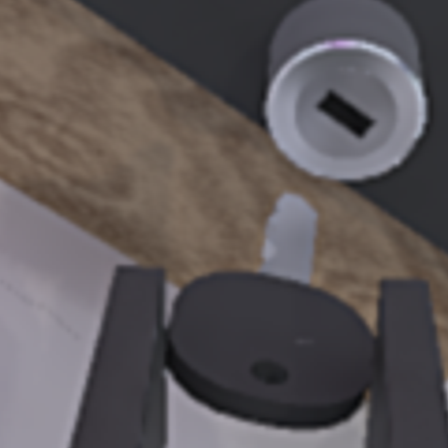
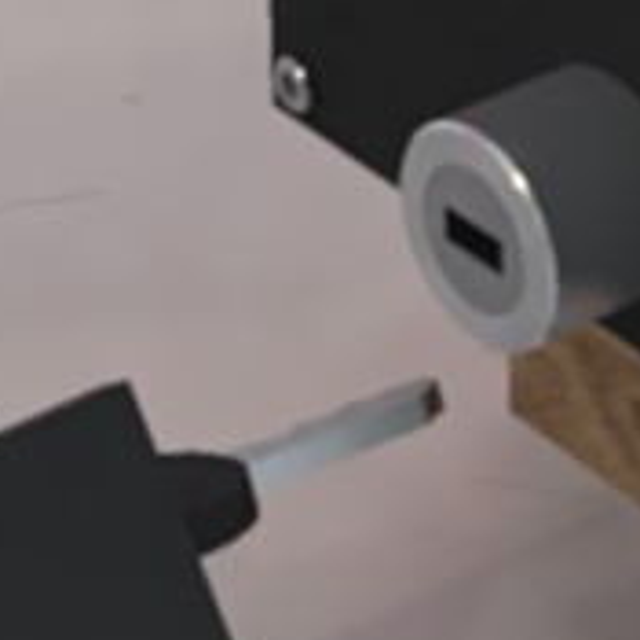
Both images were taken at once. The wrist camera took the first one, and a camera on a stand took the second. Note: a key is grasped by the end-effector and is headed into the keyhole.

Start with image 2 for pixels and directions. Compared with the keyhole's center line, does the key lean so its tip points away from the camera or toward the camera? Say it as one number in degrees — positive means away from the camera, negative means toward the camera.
-3
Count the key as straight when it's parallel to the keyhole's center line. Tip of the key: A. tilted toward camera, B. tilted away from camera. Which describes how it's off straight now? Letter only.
A
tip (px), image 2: [435, 393]
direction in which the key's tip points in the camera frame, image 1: [0.00, -0.60, 0.80]
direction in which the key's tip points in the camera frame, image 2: [0.86, -0.34, 0.37]
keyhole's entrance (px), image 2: [473, 240]
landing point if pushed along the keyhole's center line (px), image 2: [478, 372]
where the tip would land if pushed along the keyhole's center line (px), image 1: [290, 184]
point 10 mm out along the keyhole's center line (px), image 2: [370, 286]
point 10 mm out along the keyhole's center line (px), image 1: [347, 157]
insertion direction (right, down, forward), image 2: [0.83, -0.37, 0.41]
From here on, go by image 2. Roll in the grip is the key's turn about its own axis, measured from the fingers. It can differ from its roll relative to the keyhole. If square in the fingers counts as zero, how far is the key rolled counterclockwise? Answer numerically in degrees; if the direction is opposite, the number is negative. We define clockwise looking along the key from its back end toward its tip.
-11
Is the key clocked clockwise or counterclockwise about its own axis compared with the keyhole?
counterclockwise
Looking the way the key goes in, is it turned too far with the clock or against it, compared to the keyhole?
Against it
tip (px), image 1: [289, 203]
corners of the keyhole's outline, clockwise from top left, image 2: [444, 202], [503, 242], [503, 277], [444, 237]
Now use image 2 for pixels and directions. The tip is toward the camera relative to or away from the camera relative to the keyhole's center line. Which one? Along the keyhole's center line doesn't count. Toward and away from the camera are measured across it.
away
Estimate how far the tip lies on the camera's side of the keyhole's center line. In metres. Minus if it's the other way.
-0.0073
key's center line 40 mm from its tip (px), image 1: [263, 404]
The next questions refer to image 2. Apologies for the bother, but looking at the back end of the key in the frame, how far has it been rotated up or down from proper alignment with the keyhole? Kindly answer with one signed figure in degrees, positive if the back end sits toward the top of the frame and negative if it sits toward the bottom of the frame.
+2°
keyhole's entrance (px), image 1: [346, 114]
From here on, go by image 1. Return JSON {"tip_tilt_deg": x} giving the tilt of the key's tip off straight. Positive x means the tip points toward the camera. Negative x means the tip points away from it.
{"tip_tilt_deg": -2}
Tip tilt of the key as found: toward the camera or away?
As found, the tip is tilted 2° away from the camera.
